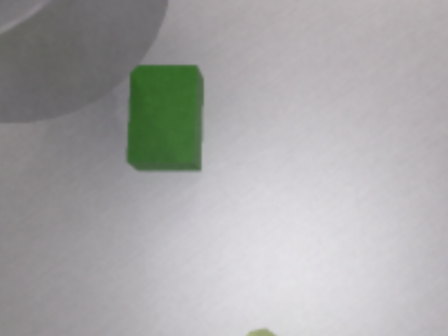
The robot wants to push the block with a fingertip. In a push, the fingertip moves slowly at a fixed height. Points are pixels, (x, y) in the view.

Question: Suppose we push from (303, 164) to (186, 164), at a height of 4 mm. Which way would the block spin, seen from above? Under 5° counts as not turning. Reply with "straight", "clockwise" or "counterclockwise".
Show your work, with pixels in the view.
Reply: In the view, it goes mostly left.
The center of mass is at (166, 118).
The push's line passes below the center of mass.
Pushing left, below the center of mass, turns it clockwise.
Answer: clockwise
